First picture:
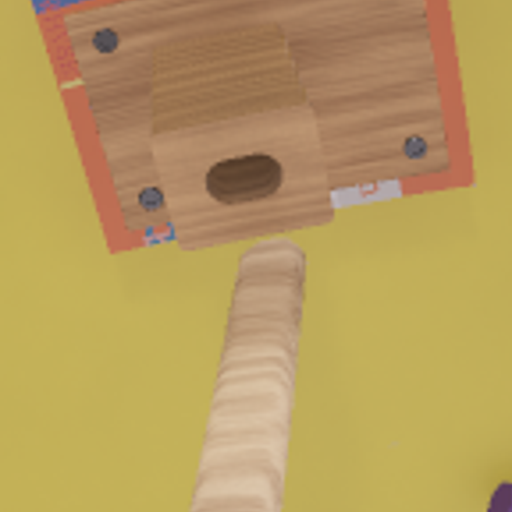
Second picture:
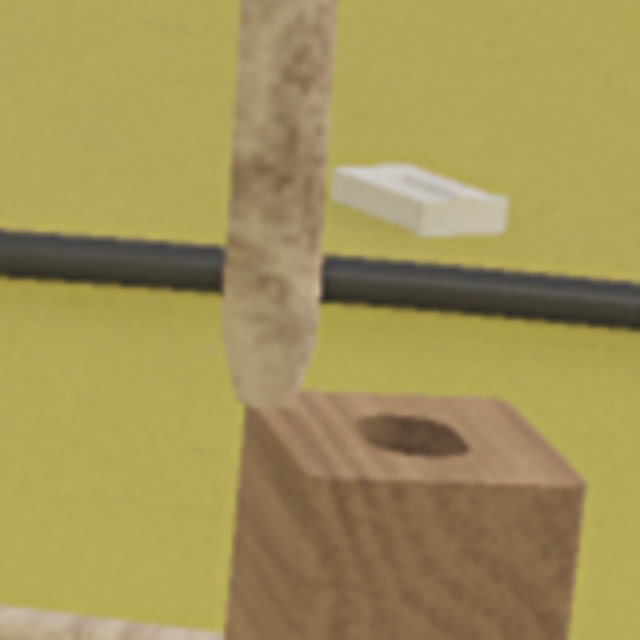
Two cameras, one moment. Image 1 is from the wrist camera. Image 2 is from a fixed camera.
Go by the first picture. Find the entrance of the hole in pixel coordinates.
(244, 179)

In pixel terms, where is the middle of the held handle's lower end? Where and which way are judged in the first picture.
(275, 248)

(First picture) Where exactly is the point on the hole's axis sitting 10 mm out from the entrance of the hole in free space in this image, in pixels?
(249, 207)

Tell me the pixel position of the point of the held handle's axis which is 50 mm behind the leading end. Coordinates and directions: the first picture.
(242, 468)

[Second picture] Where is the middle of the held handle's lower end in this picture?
(264, 404)

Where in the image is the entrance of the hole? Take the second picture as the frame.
(411, 435)

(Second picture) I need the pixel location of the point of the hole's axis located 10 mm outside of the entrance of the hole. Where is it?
(427, 277)

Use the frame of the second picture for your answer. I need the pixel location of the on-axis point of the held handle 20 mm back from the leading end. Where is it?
(284, 73)

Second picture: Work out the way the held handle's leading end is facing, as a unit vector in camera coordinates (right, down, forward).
[-0.05, 0.99, 0.15]

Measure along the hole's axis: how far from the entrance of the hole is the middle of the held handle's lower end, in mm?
2 mm

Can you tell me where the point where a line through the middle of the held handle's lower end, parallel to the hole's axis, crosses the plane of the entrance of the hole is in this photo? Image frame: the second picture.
(261, 438)

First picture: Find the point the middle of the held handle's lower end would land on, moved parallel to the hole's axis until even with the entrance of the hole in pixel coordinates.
(273, 242)

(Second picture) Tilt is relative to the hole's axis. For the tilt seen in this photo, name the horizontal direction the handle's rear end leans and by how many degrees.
Left, 2°

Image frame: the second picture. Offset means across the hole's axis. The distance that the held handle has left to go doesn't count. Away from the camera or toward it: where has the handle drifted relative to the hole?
Toward it

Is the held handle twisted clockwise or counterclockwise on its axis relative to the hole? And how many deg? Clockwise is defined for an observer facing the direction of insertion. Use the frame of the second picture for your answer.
0°

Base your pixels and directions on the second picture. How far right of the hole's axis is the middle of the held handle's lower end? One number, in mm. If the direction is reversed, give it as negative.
-9

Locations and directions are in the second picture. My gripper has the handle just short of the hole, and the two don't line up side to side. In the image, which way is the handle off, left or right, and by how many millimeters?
Left, 9 mm

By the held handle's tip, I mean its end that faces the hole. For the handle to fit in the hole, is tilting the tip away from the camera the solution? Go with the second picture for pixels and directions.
Yes

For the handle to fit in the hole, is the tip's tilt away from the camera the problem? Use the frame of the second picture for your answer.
No

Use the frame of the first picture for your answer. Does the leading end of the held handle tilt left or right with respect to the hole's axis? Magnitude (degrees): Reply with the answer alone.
Right, 8°

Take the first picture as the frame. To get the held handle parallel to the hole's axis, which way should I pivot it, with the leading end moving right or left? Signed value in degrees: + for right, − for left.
-8
